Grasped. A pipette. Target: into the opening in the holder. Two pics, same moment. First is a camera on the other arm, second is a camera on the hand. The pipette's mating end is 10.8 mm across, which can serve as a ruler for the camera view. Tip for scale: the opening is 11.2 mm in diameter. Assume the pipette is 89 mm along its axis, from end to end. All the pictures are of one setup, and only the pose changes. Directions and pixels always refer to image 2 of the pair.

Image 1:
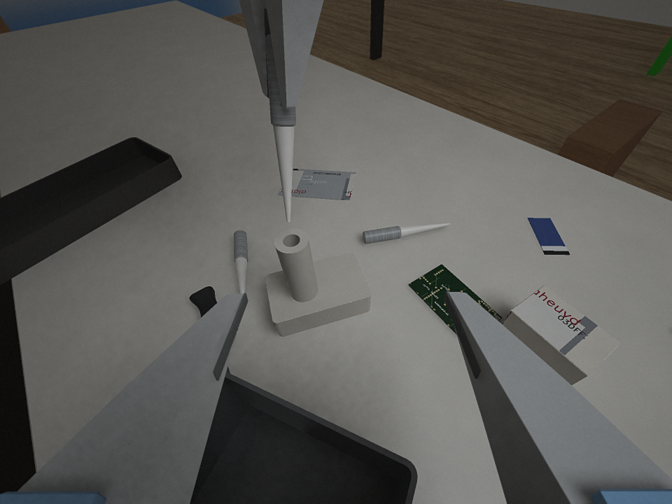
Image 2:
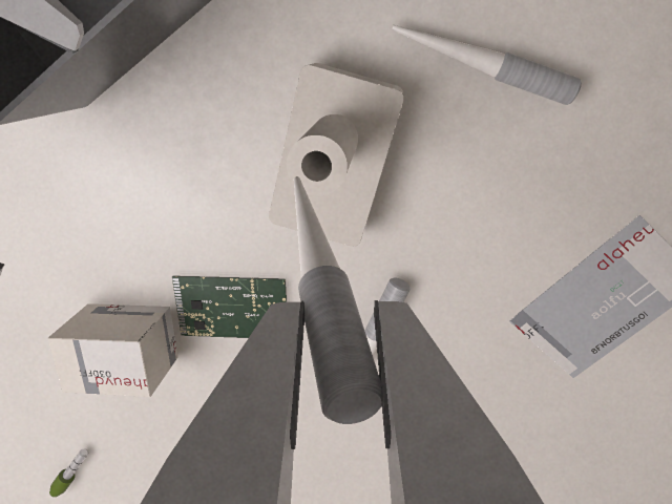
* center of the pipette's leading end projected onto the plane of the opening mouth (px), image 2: [306, 166]
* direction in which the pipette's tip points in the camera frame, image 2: [-0.18, -0.61, 0.77]

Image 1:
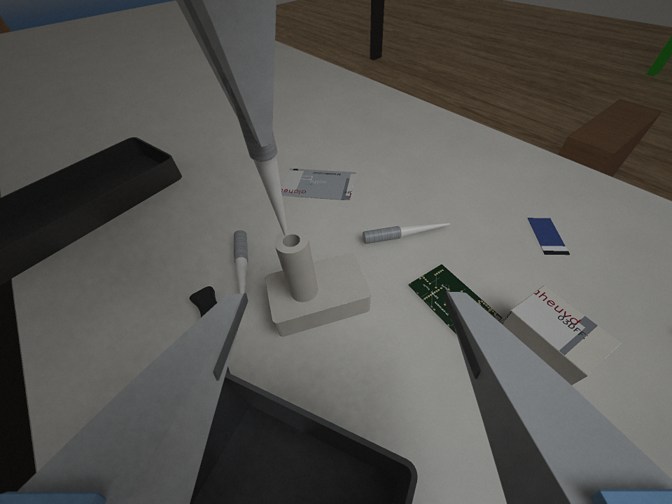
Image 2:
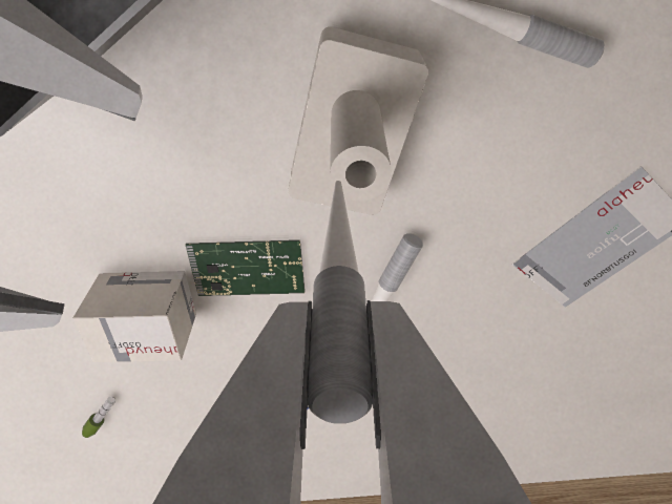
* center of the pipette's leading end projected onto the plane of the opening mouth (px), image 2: [338, 162]
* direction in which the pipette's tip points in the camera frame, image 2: [0.00, -0.59, 0.81]
